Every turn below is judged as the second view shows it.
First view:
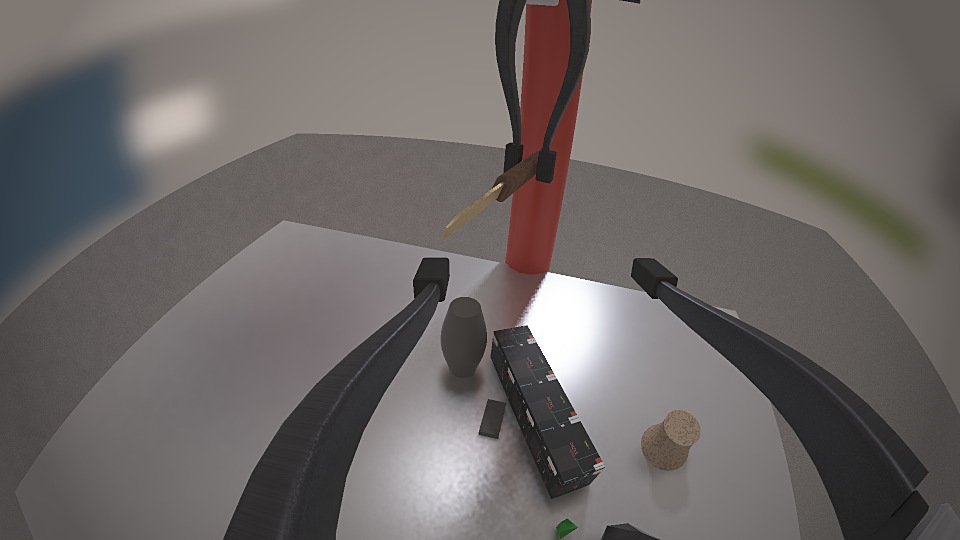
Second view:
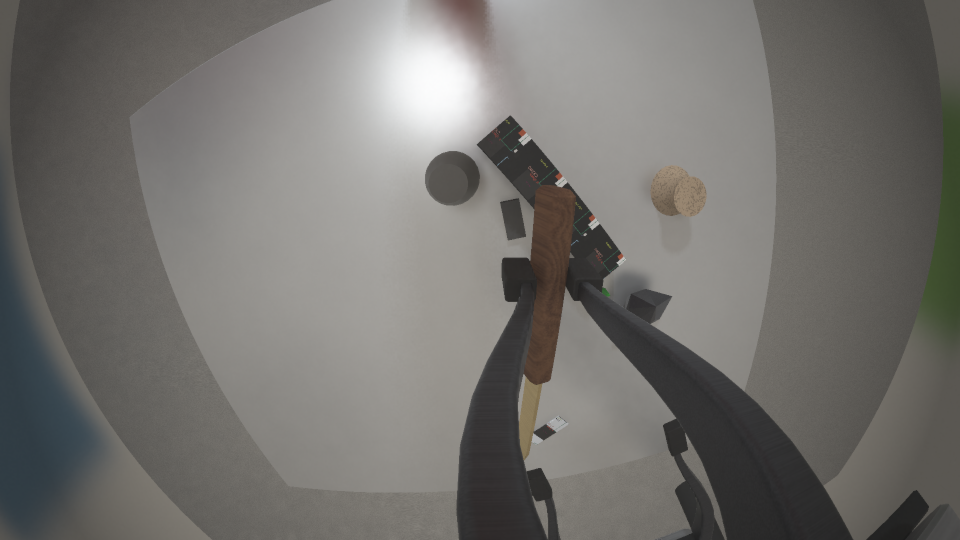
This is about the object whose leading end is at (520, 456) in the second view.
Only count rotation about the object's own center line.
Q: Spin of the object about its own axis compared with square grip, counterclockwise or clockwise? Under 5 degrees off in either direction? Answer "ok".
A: counterclockwise
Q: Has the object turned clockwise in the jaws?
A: no
